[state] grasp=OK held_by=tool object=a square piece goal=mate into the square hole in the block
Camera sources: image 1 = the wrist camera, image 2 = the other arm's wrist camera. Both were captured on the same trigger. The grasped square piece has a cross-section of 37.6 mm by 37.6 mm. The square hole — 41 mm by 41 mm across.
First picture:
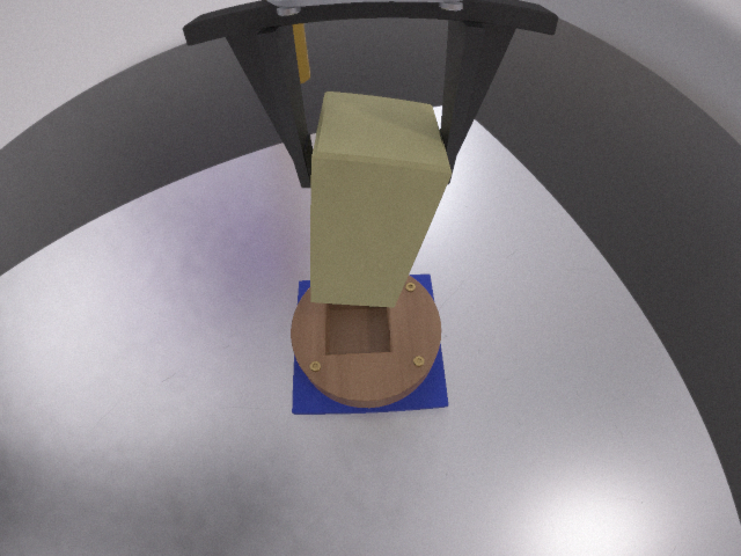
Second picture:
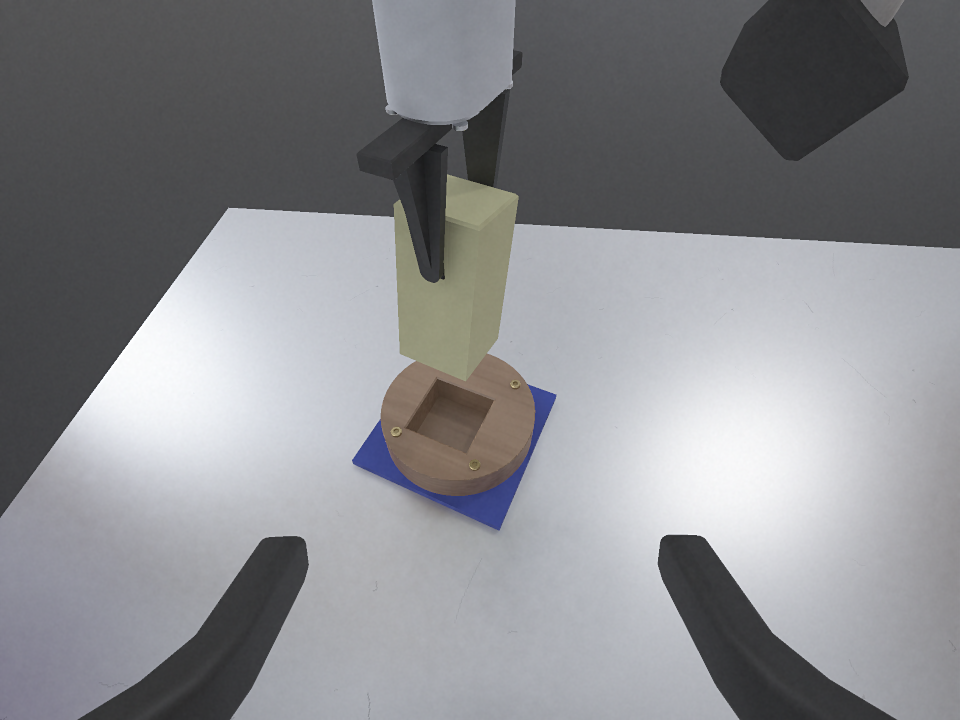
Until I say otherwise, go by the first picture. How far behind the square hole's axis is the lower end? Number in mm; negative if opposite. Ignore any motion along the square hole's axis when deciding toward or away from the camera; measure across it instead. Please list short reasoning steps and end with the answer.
The first picture: lower end at [353, 271], square hole at [357, 322]
The second picture: lower end at [450, 347], square hole at [450, 413]
Let g be the gap along the axis, d the offset away from the first picture's camera, and s the offset to the right in the first picture
s ≈ 2.0 mm
In the first picture it looks 24.5 mm out along the axis: 0.43 g + 0.9 d - 0.01 s = 24.5
In the second picture it looks 2.8 mm across the axis (right is positive): -0.9 d + 0.43 s = 2.8
Solving: g = 61.5 mm, d = -2.2 mm
Answer: -2.2
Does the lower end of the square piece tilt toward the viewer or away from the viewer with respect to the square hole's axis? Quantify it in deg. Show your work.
Lower end at [353, 271]
50 mm back along its center line: [367, 196]
If it were straight, that would be at [343, 194]
The difference has a component of 3.1 px toward the viewer
At about 1.89 px/mm, that's 3.1 / 1.89 = 1.6 mm
Its back end leans asin(1.6 / 50) = 2° that way, so its lower end points away from the viewer
Answer: Away, 2°
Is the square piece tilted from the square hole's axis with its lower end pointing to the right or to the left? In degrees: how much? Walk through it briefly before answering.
Lower end at [353, 271]
50 mm back along its center line: [367, 196]
If it were straight, that would be at [343, 194]
The difference has a component of 23.8 px to the right
At about 2.77 px/mm, that's 23.8 / 2.77 = 8.6 mm
Its back end leans asin(8.6 / 50) = 10° that way, so its lower end points to the left
Answer: Left, 10°
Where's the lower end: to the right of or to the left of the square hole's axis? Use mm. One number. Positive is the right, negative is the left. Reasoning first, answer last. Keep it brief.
Lower end at [353, 271], square hole at [357, 322]
Gap along the axis ≈ 62.0 mm
Pushed straight in, it lands at [360, 325]
Its miss has a component of 3.2 px to the right
Scale that way ≈ 1.57 px/mm
Offset = 3.2 / 1.57 = 2.0 mm
Answer: 2.0
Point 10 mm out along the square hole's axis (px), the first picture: [356, 316]
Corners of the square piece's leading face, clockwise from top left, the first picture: [319, 239], [388, 245], [390, 306], [313, 301]
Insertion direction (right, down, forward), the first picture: [0.03, 0.54, 0.84]
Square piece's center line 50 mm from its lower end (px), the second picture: [455, 264]
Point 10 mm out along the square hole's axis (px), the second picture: [450, 404]
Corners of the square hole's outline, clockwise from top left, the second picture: [437, 377], [494, 399], [466, 452], [405, 427]
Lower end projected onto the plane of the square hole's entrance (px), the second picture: [455, 411]
